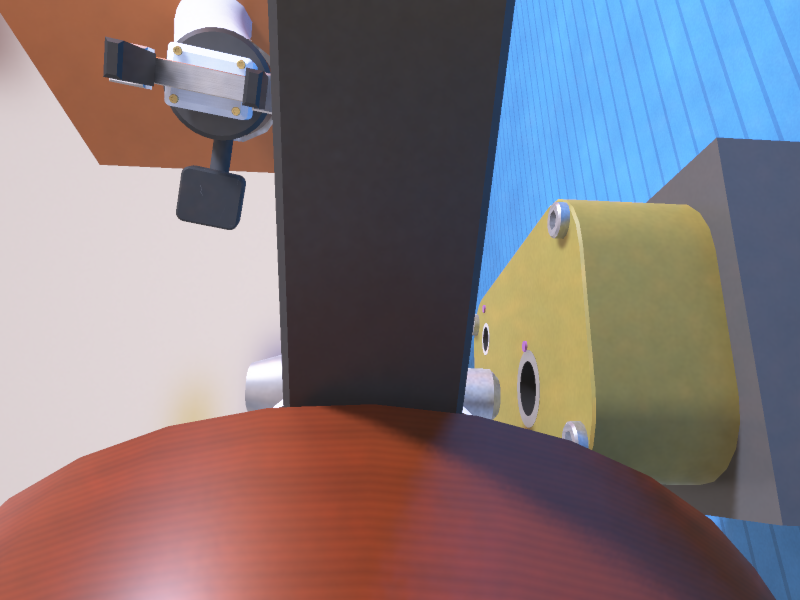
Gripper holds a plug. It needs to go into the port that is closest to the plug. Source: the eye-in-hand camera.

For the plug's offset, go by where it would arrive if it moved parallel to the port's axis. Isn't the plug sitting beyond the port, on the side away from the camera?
No

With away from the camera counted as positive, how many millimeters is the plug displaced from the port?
-2.3 mm

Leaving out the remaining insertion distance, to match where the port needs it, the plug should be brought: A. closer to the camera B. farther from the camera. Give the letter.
B

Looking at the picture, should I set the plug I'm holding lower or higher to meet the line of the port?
higher

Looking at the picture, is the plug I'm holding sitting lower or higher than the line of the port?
lower
